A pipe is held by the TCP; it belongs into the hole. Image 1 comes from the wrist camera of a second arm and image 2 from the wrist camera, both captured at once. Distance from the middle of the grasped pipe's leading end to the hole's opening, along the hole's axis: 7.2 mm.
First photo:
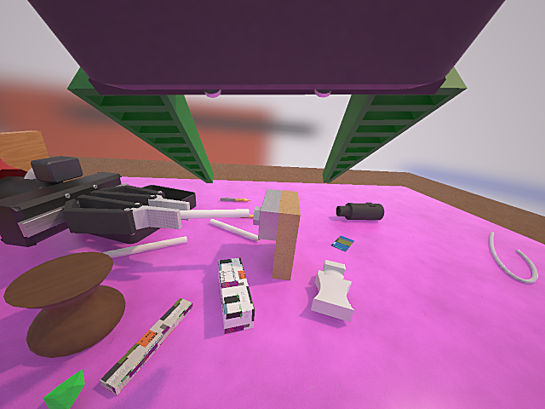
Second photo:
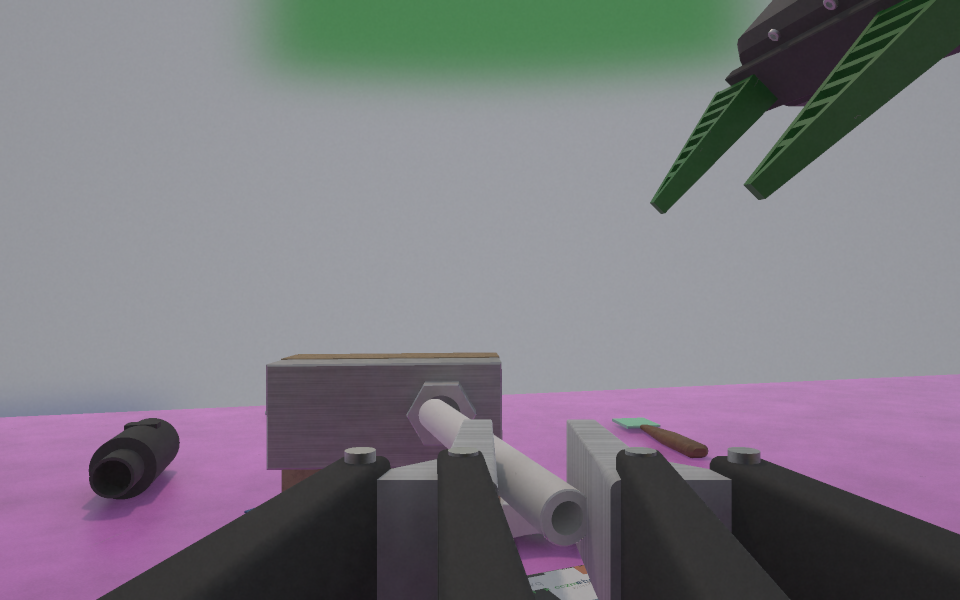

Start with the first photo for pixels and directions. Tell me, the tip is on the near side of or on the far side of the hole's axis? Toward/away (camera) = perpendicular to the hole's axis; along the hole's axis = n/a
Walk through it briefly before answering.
Tip at (248, 213), hole at (254, 215)
Gap along the axis ≈ 7.2 mm
Pushed straight in, it lands at (254, 213)
Its miss has a component of 0.1 px to the far side
Scale that way ≈ 0.1 px/mm
Offset = 0.1 / 0.1 = 1.0 mm
Answer: Far side
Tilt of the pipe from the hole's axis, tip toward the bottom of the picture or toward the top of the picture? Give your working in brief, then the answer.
Tip at (248, 213)
50 mm back along its center line: (206, 214)
If it were straight, that would be at (208, 208)
The difference has a component of 5.6 px toward the bottom of the picture
At about 0.83 px/mm, that's 5.6 / 0.83 = 6.7 mm
Its back end leans asin(6.7 / 50) = 8° that way, so its tip points toward the top of the picture
Answer: Up
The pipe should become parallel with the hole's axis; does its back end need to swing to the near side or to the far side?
Far side
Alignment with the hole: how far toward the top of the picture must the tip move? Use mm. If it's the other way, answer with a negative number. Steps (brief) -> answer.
Tip at (248, 213), hole at (254, 215)
Gap along the axis ≈ 7.2 mm
Pushed straight in, it lands at (254, 213)
Its miss has a component of 1.7 px toward the top of the picture
Scale that way ≈ 0.82 px/mm
Offset = 1.7 / 0.82 = 2.1 mm
Answer: -2.1
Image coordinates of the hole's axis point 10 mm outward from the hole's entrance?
(246, 214)
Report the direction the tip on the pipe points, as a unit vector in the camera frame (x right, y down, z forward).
[0.98, -0.02, 0.18]
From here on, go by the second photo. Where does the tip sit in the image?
(434, 414)
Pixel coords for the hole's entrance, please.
(441, 414)
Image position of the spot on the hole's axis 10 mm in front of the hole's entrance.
(440, 420)
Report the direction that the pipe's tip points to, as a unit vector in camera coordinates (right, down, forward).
[-0.29, -0.01, 0.96]
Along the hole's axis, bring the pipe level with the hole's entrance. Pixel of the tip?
(435, 410)
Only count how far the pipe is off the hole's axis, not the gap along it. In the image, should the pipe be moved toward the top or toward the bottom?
Bottom
